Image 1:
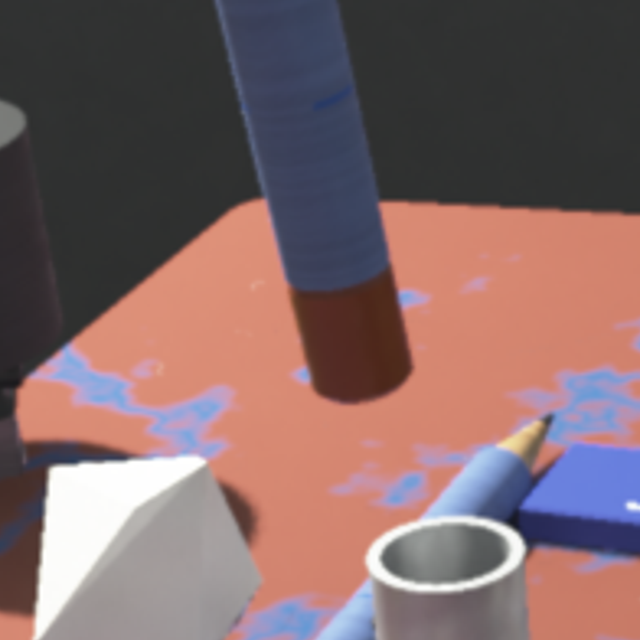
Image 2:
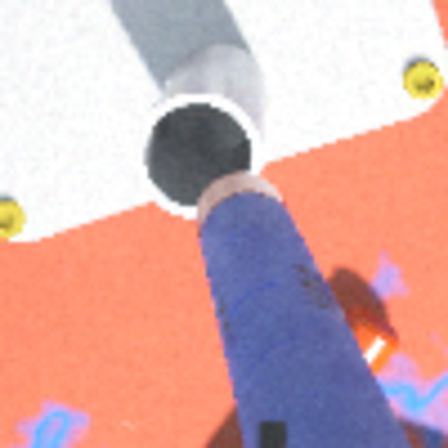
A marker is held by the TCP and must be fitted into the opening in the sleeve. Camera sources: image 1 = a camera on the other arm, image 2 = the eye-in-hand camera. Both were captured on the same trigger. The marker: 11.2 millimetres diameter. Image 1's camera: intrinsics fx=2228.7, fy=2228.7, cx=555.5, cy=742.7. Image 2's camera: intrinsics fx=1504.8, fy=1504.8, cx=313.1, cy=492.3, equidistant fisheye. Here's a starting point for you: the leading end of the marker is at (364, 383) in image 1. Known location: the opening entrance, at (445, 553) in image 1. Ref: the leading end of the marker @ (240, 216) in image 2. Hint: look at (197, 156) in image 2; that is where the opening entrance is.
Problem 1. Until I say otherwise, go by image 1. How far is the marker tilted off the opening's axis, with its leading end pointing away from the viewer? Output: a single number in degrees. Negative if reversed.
3
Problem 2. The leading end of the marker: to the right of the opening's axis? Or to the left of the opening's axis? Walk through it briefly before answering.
Leading end at (364, 383), opening at (445, 553)
Gap along the axis ≈ 19.8 mm
Pushed straight in, it lands at (382, 548)
Its miss has a component of 62.5 px to the left
Scale that way ≈ 9.05 px/mm
Offset = 62.5 / 9.05 = 6.9 mm
Answer: left
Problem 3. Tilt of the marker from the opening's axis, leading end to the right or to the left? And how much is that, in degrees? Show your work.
Leading end at (364, 383)
30 mm back along its center line: (302, 112)
If it were straight, that would be at (333, 102)
The difference has a component of 31.9 px to the left
At about 10.16 px/mm, that's 31.9 / 10.16 = 3.1 mm
Its back end leans asin(3.1 / 30) = 6° that way, so its leading end points to the right
Answer: right, 6°
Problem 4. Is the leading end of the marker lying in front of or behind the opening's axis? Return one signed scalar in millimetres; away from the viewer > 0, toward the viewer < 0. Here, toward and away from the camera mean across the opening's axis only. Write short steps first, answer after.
Image 1: leading end at (364, 383), opening at (445, 553)
Image 2: leading end at (240, 216), opening at (197, 156)
Let g be the gap along the axis, d the offset away from image 1's camera, and s the offset to the right in image 1
s ≈ -6.9 mm
In image 1 it looks 18.6 mm out along the axis: 0.89 g + 0.46 d + 0.01 s = 18.6
In image 2 it looks 5.5 mm out along the axis: 0.21 g + 0.97 d + 0.15 s = 5.5
Solving: g = 19.7 mm, d = 2.5 mm
Answer: 2.5
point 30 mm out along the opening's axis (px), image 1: (421, 295)
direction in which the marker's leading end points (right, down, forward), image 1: [0.15, 0.80, 0.59]
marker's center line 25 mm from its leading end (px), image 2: (257, 264)
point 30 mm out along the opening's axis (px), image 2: (181, 208)
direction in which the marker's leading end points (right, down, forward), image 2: [-0.12, -0.38, 0.92]
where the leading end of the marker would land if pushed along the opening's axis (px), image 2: (245, 181)
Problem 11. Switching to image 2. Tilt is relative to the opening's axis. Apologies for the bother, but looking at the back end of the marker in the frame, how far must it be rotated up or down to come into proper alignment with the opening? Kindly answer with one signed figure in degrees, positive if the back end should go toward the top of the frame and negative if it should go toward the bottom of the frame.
-2°
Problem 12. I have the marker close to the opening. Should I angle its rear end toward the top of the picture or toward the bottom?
Bottom
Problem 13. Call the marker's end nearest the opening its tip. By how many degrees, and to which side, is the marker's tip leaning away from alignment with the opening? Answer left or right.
6 degrees, left
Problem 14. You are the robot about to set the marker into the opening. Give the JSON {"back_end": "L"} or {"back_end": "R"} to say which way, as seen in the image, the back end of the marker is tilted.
{"back_end": "R"}
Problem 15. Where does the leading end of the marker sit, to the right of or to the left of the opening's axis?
right
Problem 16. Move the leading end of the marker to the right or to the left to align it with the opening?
left
